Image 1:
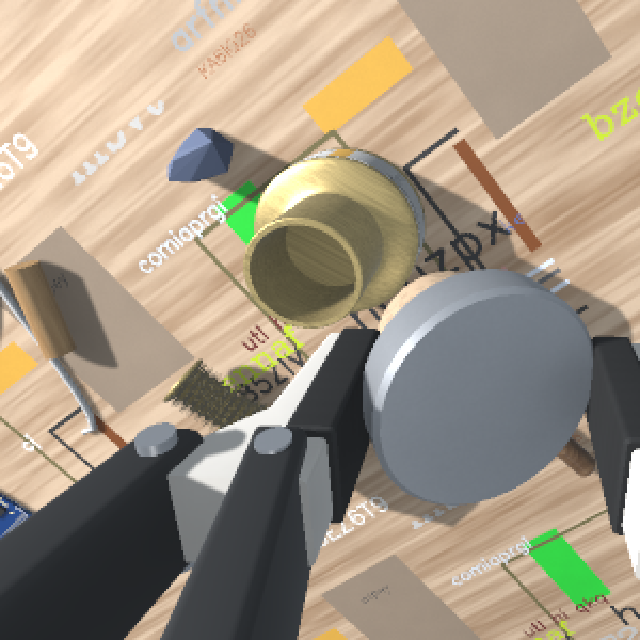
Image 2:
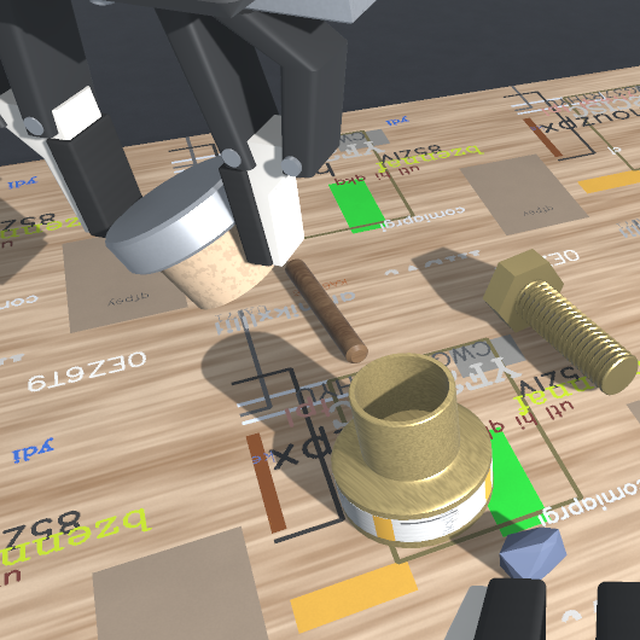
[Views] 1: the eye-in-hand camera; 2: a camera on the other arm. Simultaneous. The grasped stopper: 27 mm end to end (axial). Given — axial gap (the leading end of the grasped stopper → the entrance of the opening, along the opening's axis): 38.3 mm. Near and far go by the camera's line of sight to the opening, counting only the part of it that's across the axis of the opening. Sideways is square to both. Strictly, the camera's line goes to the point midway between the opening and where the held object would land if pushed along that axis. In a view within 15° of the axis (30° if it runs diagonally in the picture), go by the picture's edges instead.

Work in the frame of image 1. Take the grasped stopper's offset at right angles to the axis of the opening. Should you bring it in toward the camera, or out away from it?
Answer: Out away from it

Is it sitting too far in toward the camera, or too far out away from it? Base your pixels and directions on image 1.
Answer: Too far in toward the camera

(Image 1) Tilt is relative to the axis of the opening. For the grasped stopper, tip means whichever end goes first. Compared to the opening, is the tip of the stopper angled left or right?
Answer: Left.

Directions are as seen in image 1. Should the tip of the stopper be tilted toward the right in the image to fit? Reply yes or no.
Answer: yes

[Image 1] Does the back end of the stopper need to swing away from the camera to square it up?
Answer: Yes

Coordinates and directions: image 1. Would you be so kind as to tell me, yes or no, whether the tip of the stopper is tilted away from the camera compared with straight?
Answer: Yes
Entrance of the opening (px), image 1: (302, 275)
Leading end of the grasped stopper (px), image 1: (440, 331)
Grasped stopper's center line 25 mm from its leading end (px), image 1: (490, 395)
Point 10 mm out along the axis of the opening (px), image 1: (289, 290)
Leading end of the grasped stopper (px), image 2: (237, 278)
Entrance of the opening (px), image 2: (402, 387)
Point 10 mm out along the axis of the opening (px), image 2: (398, 365)
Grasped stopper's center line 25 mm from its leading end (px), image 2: (176, 205)
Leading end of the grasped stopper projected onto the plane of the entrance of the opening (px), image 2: (269, 373)
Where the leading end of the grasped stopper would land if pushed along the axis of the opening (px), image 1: (455, 264)

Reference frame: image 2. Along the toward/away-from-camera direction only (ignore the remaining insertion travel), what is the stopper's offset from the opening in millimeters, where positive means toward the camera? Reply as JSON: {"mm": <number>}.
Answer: {"mm": -19.2}

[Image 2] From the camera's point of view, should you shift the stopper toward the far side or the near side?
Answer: The near side
